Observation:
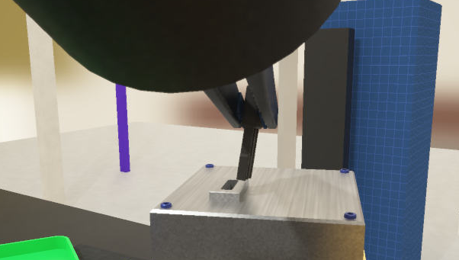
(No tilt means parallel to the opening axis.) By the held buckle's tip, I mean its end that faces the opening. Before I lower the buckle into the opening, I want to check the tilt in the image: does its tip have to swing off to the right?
Yes
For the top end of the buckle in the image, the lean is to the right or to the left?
right
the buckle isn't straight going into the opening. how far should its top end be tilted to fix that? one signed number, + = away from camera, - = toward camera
-7.5°
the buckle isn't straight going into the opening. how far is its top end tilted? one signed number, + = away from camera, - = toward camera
+7.5°
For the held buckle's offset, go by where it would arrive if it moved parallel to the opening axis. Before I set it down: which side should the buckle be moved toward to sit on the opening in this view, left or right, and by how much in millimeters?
Left, 6.5 millimeters
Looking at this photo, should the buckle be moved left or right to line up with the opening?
It should be moved left.
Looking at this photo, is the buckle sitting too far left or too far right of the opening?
It's sitting too far right.
